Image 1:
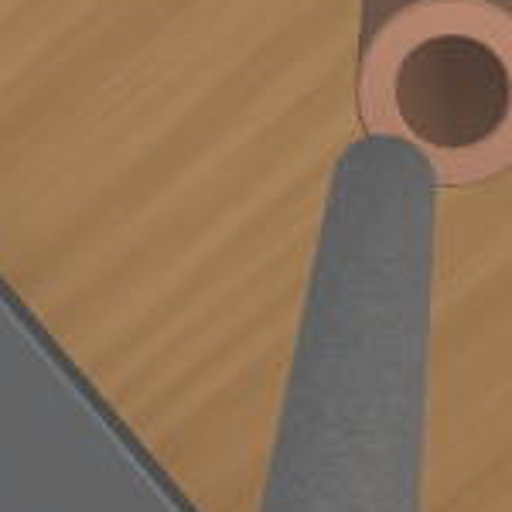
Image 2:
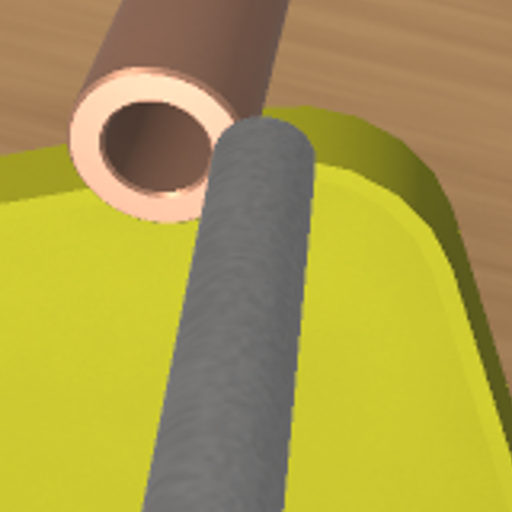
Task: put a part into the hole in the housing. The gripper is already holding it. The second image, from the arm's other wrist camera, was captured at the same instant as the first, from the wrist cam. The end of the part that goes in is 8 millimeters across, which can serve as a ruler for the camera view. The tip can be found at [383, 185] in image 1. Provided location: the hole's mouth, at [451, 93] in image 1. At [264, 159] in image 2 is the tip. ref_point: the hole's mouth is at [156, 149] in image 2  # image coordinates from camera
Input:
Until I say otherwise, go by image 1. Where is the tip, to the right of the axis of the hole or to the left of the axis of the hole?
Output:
left

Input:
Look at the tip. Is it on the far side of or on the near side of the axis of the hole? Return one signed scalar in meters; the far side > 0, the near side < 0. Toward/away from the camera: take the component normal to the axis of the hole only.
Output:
0.0068

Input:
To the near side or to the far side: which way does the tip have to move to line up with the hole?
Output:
near side

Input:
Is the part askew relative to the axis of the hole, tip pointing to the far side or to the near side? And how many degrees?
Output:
1.2° to the near side

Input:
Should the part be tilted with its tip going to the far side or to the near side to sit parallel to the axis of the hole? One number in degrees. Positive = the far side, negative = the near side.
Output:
1.2
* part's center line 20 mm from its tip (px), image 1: [365, 324]
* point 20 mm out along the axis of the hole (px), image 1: [463, 205]
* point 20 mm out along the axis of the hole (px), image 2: [92, 330]
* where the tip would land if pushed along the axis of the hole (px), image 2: [265, 156]
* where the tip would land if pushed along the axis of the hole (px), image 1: [383, 183]

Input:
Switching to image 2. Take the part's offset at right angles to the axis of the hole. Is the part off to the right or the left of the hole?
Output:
It's off to the right.
